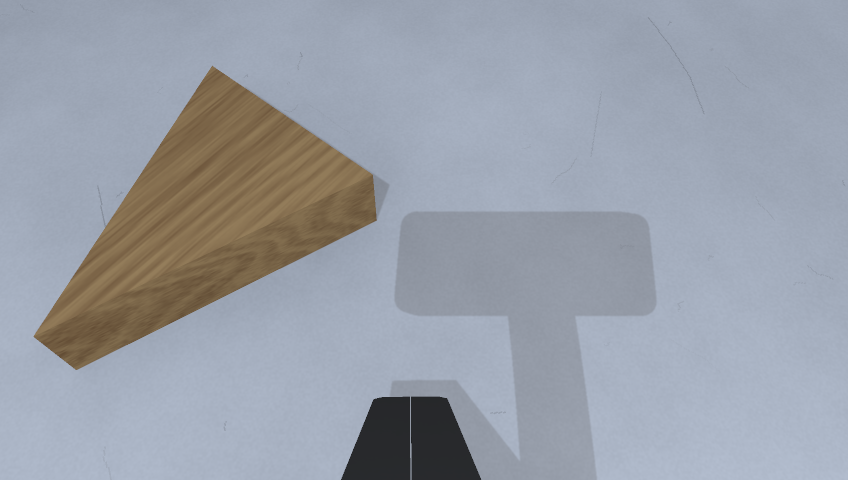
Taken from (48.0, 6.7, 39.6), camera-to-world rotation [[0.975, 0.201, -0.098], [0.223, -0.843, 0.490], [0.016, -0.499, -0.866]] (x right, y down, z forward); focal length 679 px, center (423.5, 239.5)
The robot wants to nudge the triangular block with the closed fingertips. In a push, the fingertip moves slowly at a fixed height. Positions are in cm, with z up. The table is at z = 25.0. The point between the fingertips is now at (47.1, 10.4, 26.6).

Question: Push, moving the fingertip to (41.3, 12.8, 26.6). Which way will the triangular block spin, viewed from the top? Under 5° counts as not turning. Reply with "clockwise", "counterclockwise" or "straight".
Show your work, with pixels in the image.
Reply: The push goes from (410, 406) to (180, 239).
In the image, it goes mostly left.
The center of mass is at (224, 205). Projected to the push's height, it's at (218, 192).
The push's line passes below the center of mass.
Pushing left, below the center of mass, turns it clockwise.
Answer: clockwise
